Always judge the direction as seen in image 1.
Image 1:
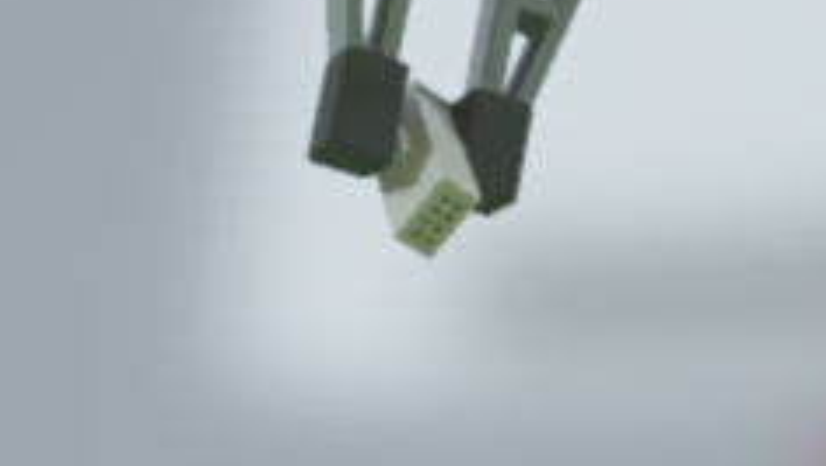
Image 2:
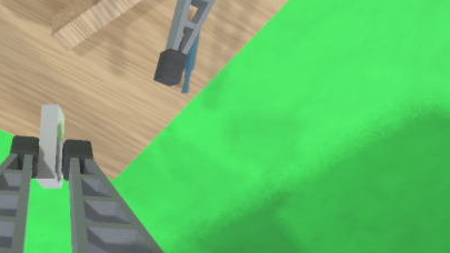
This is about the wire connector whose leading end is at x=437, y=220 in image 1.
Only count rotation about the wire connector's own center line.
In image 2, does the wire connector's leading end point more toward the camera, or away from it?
away

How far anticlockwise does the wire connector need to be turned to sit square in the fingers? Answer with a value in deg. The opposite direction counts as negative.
14.9

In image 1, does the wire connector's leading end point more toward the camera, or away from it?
toward
